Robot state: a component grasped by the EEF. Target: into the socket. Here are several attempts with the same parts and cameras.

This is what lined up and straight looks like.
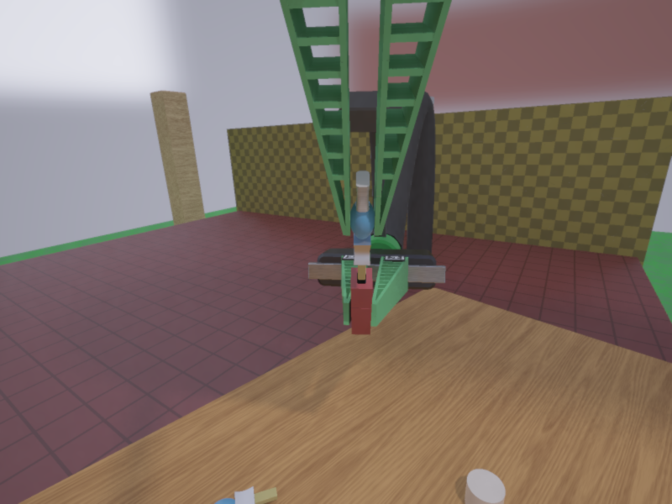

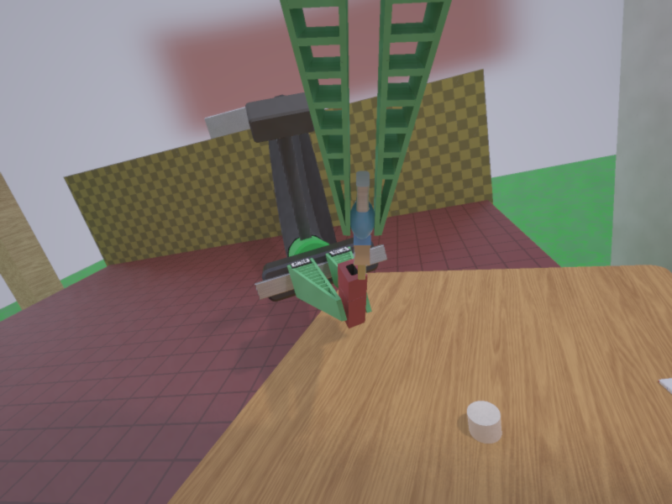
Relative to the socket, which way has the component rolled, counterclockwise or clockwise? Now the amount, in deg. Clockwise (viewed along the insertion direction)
Clockwise, 26 deg

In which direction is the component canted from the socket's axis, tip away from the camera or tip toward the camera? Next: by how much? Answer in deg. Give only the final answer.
Away, 1 deg

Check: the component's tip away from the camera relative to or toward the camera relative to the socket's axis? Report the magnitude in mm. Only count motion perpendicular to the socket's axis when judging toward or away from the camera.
Toward, 5.8 mm
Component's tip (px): [361, 274]
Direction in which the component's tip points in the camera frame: [0.05, 0.70, 0.71]
